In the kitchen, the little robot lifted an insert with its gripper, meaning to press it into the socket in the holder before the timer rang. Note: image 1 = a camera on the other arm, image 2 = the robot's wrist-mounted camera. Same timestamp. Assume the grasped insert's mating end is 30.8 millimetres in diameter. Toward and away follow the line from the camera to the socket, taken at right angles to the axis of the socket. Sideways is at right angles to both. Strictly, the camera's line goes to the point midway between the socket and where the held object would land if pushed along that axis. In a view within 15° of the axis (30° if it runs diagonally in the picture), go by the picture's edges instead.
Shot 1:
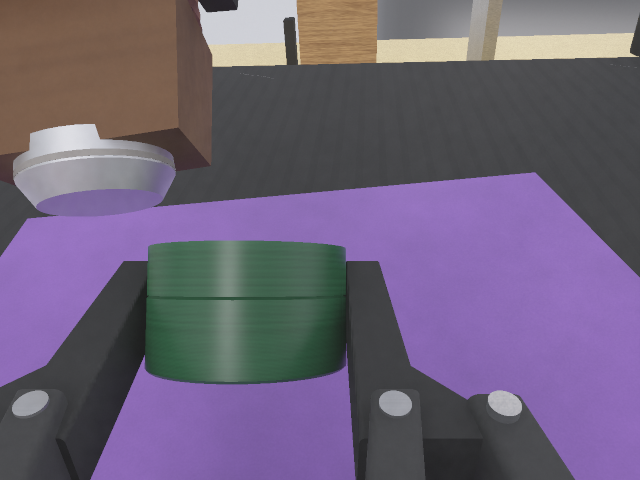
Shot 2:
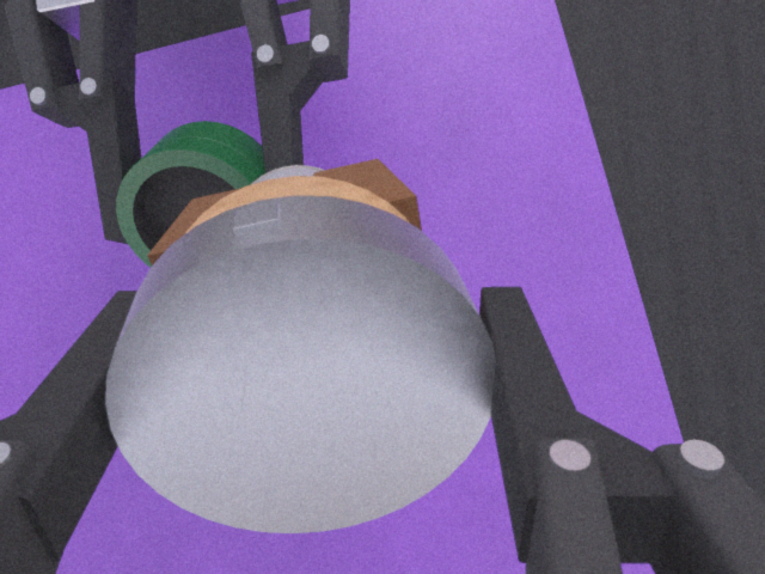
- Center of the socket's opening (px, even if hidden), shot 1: x=249, y=248
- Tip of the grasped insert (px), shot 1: x=102, y=204
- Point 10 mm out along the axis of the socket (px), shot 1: x=250, y=201
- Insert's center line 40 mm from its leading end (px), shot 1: x=82, y=24
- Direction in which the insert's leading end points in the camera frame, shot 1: [0.16, 0.98, -0.11]
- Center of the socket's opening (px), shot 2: x=193, y=222
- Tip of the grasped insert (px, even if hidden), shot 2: x=300, y=217
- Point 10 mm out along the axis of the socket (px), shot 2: x=182, y=240
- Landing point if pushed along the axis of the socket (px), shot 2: x=304, y=202
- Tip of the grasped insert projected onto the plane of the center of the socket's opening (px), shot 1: x=100, y=248
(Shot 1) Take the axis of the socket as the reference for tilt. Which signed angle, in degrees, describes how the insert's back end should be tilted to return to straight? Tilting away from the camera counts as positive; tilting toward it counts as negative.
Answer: -3.6°
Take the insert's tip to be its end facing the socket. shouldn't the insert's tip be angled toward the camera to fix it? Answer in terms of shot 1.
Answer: no
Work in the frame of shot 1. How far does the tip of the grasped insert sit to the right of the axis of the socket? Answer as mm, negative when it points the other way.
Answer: -30
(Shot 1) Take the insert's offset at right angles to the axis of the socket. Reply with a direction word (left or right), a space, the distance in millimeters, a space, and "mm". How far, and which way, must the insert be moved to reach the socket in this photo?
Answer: right 30 mm
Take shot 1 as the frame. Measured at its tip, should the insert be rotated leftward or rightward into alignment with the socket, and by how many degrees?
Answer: Leftward, 8.3°
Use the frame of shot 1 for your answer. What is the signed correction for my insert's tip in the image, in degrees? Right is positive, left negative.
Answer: -8.3°
